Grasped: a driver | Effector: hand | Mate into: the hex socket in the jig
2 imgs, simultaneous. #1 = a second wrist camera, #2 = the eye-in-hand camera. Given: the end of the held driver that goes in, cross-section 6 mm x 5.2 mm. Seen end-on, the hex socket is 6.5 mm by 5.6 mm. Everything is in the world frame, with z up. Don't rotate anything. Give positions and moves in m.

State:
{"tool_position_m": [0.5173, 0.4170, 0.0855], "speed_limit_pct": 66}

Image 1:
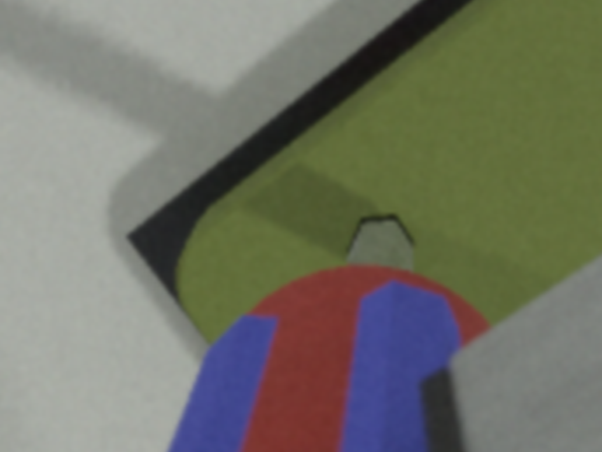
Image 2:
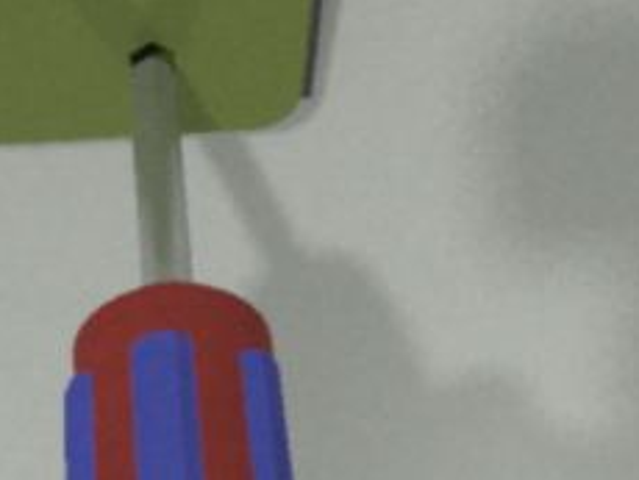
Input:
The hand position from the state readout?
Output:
[0.5173, 0.4170, 0.0855]
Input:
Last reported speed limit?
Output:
66%
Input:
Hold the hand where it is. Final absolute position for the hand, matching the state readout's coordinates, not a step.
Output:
[0.5173, 0.4170, 0.0855]
